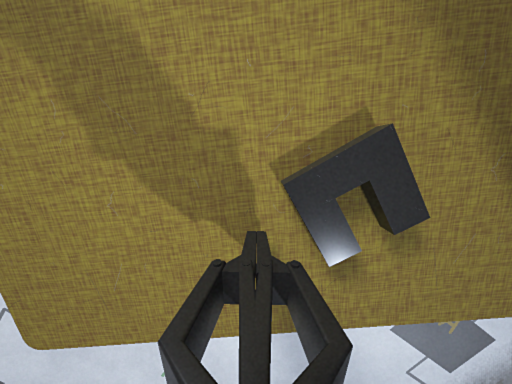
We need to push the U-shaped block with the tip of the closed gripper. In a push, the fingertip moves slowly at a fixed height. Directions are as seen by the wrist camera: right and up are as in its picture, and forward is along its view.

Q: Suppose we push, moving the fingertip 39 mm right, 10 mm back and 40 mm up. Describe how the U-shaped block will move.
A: It slides, and turns clockwise by about 20° (seen from above).
